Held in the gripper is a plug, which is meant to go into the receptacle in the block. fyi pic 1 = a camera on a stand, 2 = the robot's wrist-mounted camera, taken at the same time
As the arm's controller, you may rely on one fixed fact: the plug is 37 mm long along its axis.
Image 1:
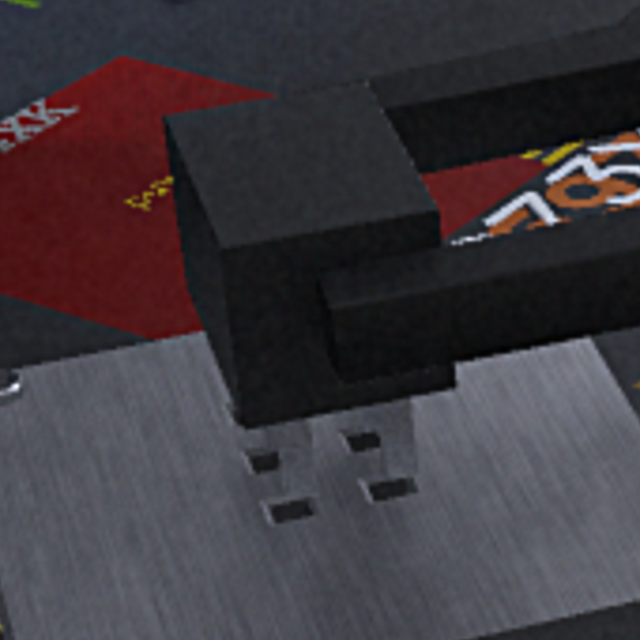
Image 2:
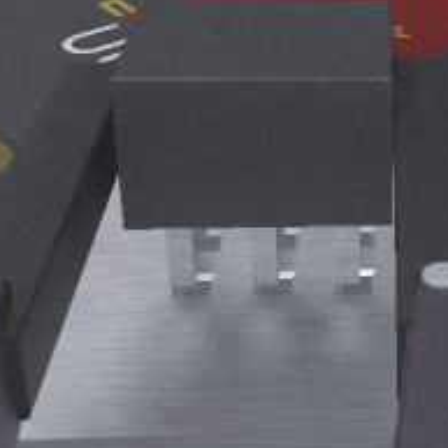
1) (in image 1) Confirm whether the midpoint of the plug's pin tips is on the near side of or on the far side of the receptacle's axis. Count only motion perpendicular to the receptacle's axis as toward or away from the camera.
Near side
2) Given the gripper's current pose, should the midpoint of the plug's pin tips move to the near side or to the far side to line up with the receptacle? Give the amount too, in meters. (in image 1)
0.0008 m to the far side
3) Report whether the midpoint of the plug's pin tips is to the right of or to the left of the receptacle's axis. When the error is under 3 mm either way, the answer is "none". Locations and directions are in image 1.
none
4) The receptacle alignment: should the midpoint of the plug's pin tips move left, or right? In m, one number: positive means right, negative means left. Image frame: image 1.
-0.0016
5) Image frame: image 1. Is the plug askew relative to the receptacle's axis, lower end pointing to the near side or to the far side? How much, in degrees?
1° to the near side
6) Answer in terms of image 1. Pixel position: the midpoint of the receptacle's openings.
(318, 447)
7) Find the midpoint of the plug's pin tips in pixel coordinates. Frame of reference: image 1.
(330, 432)
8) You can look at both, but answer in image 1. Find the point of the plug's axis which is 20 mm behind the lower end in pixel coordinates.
(311, 287)
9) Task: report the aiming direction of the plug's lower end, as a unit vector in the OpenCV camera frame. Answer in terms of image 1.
[0.03, 0.87, 0.50]
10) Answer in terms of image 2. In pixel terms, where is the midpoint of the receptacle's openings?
(278, 260)
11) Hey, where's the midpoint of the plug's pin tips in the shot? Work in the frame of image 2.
(269, 253)
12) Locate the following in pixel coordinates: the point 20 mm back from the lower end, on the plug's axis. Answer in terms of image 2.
(264, 140)
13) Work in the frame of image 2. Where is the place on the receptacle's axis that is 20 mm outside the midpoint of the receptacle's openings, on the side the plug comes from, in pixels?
(272, 148)
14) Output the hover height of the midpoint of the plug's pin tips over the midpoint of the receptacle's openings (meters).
0.0024
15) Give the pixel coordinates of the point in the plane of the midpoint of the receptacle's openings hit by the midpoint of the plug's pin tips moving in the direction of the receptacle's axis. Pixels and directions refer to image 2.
(270, 266)
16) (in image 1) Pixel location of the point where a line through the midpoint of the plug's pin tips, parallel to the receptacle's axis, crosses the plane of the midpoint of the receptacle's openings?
(332, 449)
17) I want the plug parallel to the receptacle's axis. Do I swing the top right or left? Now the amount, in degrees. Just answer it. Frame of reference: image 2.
0°
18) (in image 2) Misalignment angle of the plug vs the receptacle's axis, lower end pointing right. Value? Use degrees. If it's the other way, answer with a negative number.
0
